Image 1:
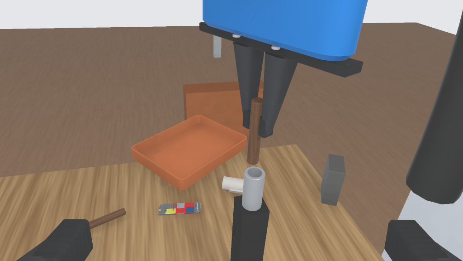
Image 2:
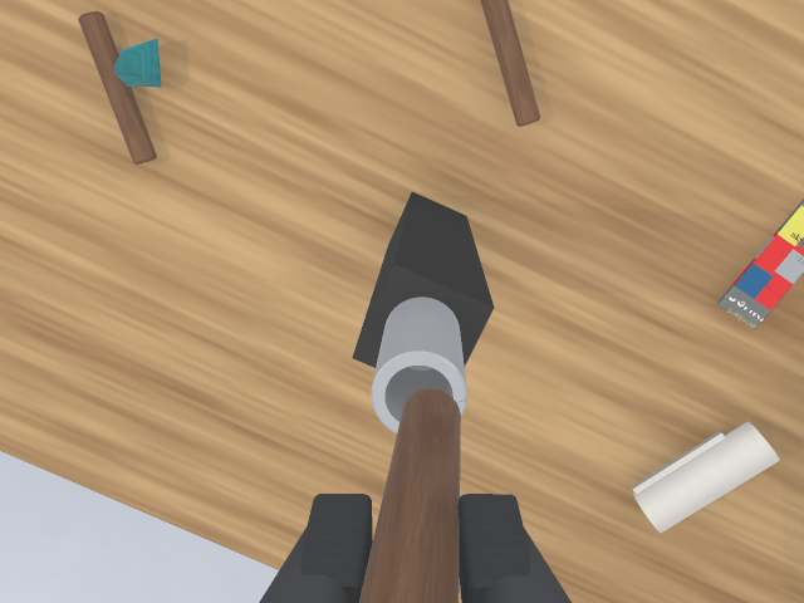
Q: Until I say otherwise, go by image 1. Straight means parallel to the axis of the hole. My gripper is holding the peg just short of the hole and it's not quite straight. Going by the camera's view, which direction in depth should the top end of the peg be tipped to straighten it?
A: Away from the camera

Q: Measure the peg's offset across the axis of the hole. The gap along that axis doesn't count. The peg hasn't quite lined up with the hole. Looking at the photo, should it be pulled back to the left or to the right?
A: It should be pulled back to the right.
